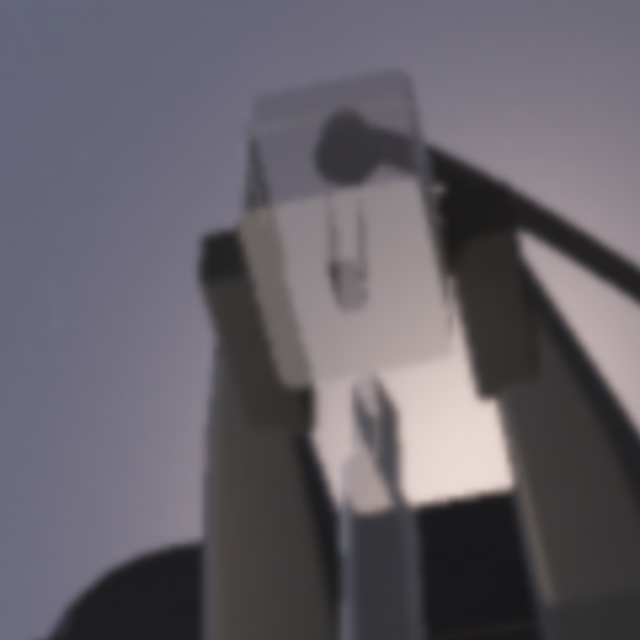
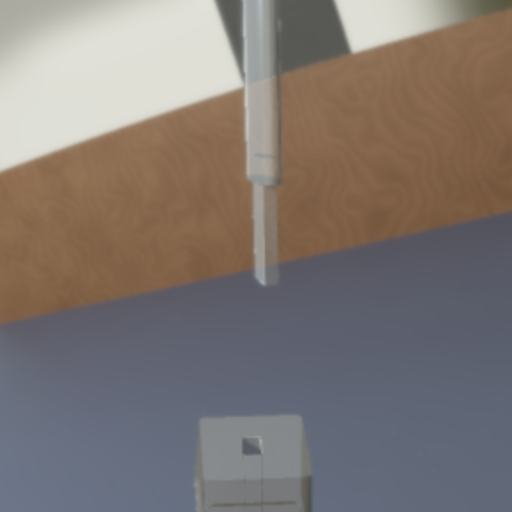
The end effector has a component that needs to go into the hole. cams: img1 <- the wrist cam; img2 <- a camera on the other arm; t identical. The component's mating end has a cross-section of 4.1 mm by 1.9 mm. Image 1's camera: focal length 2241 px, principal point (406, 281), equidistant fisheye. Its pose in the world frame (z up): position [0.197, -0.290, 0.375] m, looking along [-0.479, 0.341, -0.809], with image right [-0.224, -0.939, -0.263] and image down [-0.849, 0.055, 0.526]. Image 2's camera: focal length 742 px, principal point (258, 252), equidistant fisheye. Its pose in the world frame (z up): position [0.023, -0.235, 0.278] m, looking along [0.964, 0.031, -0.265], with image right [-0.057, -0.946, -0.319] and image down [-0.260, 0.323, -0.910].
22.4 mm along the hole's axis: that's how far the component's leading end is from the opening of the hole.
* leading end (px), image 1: (376, 396)
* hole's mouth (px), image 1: (348, 286)
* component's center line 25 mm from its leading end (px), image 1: (383, 609)
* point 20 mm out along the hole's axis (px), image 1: (350, 418)
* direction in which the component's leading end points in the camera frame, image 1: [-0.03, -0.49, 0.87]
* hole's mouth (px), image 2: (252, 445)
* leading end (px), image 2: (266, 280)
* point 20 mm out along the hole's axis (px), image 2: (247, 306)
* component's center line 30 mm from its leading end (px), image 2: (261, 42)
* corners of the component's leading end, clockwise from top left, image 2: (254, 277), (268, 275), (279, 284), (264, 286)
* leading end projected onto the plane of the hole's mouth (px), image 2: (269, 434)
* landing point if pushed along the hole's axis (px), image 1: (371, 249)
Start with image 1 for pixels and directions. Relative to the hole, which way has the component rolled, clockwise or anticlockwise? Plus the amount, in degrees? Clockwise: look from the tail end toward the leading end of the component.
anticlockwise, 16 deg
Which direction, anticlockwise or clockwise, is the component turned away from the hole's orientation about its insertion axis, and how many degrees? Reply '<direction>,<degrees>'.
anticlockwise,16
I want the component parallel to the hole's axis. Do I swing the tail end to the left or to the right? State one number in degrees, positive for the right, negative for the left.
0
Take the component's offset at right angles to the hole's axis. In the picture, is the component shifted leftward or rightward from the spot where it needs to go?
It's shifted rightward.
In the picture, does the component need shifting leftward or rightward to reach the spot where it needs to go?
It needs shifting leftward.
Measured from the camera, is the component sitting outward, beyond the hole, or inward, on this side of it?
Inward
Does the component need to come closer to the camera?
No.
